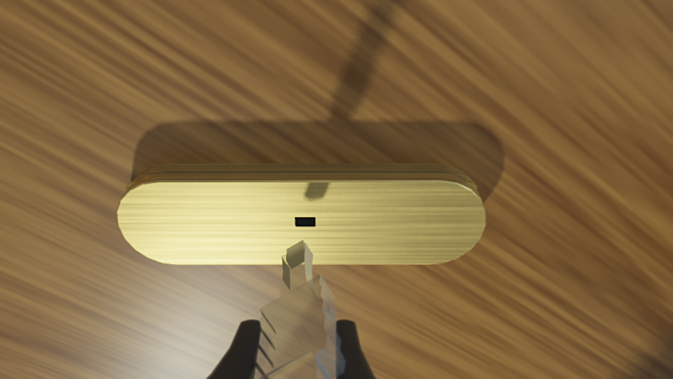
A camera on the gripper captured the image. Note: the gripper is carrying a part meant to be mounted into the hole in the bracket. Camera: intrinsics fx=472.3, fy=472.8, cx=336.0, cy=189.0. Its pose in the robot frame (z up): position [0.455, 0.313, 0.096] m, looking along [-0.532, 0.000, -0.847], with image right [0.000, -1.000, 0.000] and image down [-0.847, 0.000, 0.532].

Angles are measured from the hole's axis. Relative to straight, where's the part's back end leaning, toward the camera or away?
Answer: It's leaning toward the camera.

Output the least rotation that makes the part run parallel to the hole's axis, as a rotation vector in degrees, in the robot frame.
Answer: [-5, -17, 0]

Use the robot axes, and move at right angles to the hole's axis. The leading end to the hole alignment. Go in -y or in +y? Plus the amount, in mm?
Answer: -y, 2 mm

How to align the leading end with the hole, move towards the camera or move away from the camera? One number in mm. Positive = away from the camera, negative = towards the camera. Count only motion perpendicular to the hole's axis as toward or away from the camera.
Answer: -3

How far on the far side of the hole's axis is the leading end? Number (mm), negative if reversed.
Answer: 3

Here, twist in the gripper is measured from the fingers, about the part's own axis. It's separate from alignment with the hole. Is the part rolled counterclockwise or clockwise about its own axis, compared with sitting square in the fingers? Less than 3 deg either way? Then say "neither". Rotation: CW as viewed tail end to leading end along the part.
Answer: Counterclockwise

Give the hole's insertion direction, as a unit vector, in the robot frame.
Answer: [0.00, 0.00, -1.00]

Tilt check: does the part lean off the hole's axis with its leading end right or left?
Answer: Left

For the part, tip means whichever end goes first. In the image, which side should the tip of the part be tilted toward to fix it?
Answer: Right

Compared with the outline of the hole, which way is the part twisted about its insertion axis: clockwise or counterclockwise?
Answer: It's twisted counterclockwise.
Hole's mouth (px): (305, 221)
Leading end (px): (297, 248)
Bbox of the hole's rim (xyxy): [295, 217, 315, 226]
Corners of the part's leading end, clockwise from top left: (286, 248), (302, 239), (308, 247), (291, 256)
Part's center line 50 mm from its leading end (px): (297, 358)
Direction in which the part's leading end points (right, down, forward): [-0.08, -0.26, 0.96]
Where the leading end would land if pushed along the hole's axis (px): (299, 230)
